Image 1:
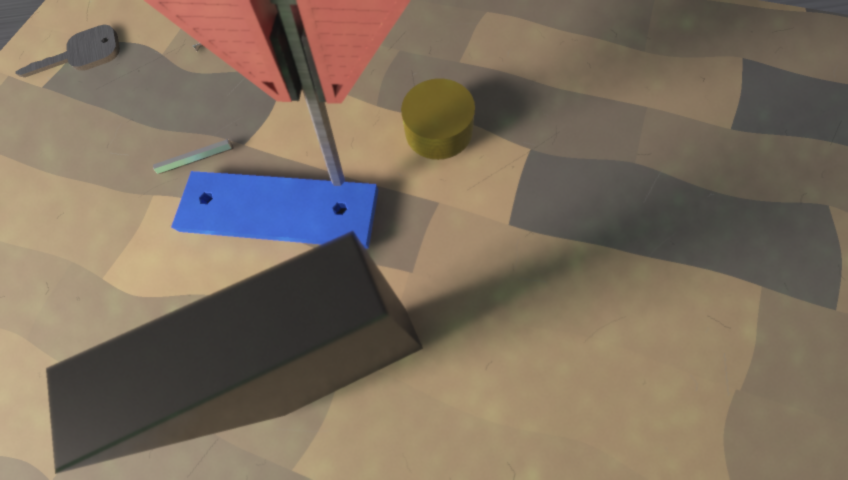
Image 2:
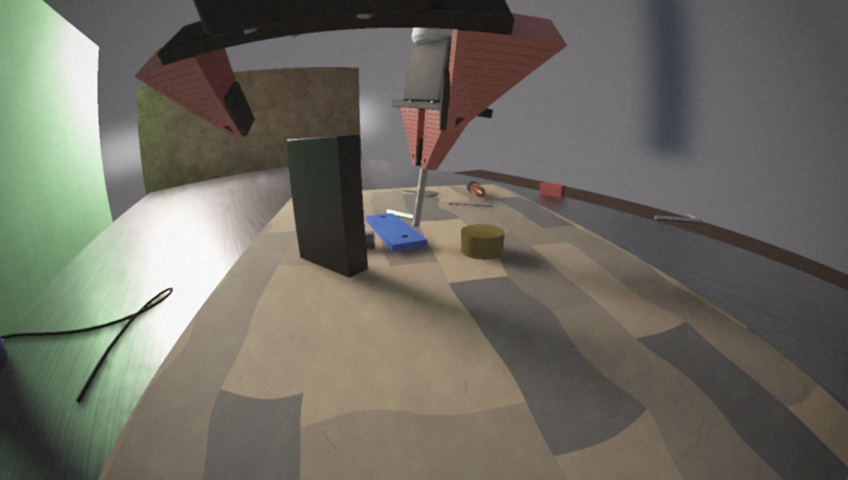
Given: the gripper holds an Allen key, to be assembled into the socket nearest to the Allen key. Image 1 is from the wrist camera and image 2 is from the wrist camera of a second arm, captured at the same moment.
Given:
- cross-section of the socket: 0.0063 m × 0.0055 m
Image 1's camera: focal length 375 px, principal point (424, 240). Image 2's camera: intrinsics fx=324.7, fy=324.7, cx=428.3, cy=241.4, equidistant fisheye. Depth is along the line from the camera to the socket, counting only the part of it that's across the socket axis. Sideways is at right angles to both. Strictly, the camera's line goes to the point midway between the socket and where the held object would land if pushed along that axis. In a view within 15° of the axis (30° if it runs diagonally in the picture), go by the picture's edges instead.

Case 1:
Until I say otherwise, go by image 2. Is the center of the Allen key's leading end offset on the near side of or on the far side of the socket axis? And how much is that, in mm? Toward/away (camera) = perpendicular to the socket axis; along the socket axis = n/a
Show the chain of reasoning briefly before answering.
Image 2: tip at (415, 226), socket at (405, 236)
Image 1: tip at (338, 181), socket at (340, 208)
Let g be the gap along the axis, d the offset away from image 2's camera, and s the offset to the right in image 2
s ≈ 8.7 mm
In image 2 it looks 8.0 mm out along the axis: 0.94 g + 0.33 d - 0.01 s = 8.0
In image 1 it looks 10.1 mm out along the axis: 0.49 g + 0.76 d + 0.43 s = 10.1
Solving: g = 7.3 mm, d = 3.6 mm
=> far side, 3.6 mm
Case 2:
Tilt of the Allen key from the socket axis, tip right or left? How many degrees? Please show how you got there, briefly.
Tip at (415, 226)
30 mm back along its center line: (421, 190)
If it were straight, that would be at (415, 189)
The difference has a component of 6.0 px right
At about 1.28 px/mm, that's 6.0 / 1.28 = 4.7 mm
Its rear end leans asin(4.7 / 30) = 9° that way, so its tip points left
=> left, 9°
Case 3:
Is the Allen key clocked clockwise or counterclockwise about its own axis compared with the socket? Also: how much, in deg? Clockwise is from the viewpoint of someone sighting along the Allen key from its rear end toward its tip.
counterclockwise, 6°
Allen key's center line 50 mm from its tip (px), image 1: (310, 85)
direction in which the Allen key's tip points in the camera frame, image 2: [-0.15, 0.92, 0.36]
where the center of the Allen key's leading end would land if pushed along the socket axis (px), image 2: (416, 234)
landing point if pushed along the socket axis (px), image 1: (342, 189)
